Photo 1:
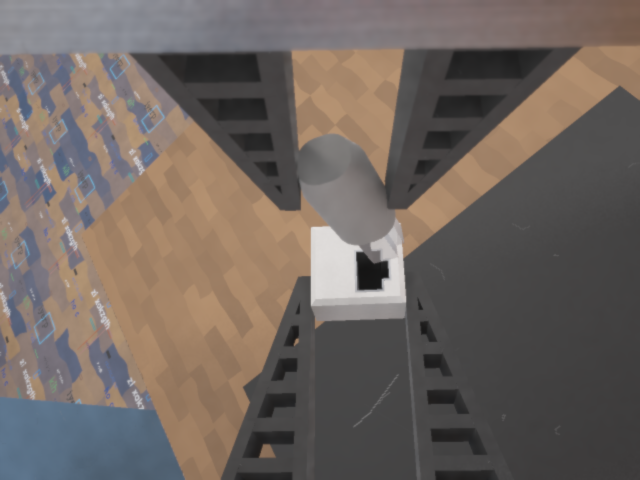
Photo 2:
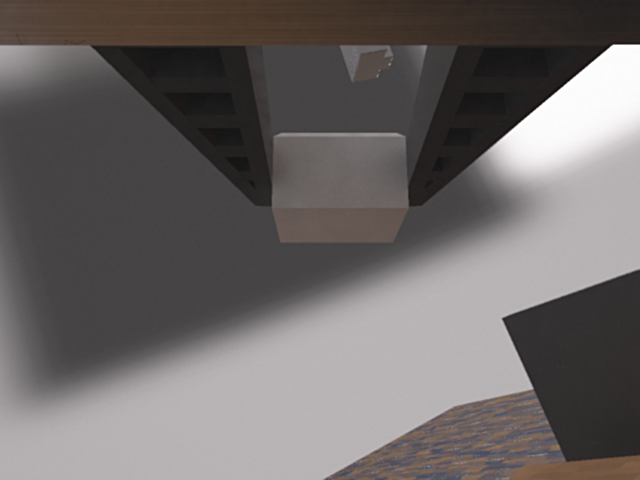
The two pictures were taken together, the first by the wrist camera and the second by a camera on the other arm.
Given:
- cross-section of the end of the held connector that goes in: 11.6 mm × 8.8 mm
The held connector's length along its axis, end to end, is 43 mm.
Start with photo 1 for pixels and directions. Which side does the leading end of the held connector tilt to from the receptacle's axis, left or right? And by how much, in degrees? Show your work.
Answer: Leading end at (382, 240)
30 mm back along its center line: (344, 188)
If it were straight, that would be at (381, 182)
The difference has a component of 38.1 px left
At about 4.71 px/mm, that's 38.1 / 4.71 = 8.1 mm
Its back end leans asin(8.1 / 30) = 16° that way, so its leading end points right
=> Right, 16 degrees
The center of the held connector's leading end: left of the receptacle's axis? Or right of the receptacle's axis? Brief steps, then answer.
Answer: Leading end at (382, 240), receptacle at (368, 270)
Gap along the axis ≈ 21.3 mm
Pushed straight in, it lands at (382, 270)
Its miss has a component of 14.0 px right
Scale that way ≈ 3.41 px/mm
Offset = 14.0 / 3.41 = 4.1 mm
=> Right
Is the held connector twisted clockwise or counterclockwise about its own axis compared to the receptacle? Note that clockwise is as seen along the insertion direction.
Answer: Counterclockwise
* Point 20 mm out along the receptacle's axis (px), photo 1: (366, 243)
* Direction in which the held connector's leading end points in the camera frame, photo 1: [0.37, 0.38, 0.85]
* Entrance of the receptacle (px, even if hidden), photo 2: (353, 149)
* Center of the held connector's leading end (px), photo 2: (369, 66)
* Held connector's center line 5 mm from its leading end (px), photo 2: (363, 49)
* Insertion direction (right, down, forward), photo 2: [0.00, 0.96, -0.27]
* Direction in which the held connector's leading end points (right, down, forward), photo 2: [0.27, 0.93, -0.26]
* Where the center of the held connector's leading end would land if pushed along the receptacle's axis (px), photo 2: (371, 149)
